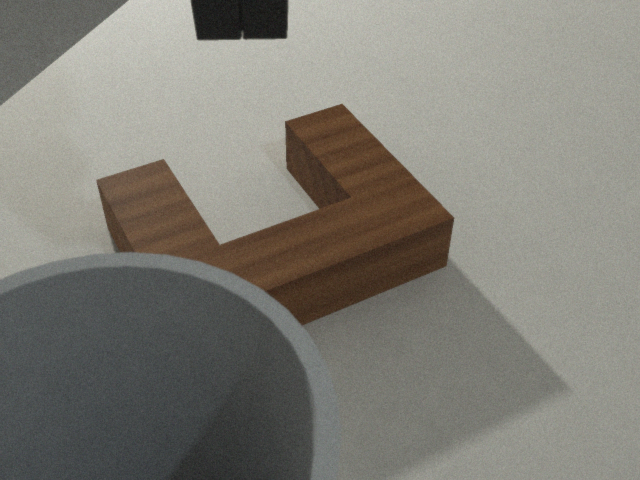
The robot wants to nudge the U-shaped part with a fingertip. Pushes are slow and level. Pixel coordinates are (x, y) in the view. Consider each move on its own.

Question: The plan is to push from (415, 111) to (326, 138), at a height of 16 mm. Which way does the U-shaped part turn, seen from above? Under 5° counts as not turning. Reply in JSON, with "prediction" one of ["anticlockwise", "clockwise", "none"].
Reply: {"prediction": "anticlockwise"}

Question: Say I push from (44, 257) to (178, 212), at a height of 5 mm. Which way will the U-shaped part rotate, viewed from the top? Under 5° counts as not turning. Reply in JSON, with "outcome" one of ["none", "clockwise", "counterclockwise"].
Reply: {"outcome": "clockwise"}

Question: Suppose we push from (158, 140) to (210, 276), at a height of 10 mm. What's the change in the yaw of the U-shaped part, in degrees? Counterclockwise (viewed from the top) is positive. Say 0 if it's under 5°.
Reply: 29

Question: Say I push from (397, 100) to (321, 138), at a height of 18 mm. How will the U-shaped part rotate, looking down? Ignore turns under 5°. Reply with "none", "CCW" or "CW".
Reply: CCW

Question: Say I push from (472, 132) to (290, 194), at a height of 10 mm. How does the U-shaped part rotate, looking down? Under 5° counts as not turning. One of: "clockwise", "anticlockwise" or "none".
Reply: anticlockwise

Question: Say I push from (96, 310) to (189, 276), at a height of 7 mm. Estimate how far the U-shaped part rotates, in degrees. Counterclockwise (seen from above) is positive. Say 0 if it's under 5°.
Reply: 0

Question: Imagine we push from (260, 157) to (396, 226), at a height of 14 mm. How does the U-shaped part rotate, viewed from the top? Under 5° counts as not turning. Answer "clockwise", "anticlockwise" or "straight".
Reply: clockwise

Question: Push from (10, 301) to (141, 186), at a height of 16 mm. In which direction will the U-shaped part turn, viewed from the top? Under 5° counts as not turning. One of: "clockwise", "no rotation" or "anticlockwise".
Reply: clockwise

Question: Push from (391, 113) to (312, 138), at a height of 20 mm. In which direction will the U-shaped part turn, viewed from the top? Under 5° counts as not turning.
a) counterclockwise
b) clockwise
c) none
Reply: a

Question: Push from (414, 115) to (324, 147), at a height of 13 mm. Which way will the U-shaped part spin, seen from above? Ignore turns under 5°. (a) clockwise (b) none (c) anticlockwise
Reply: c
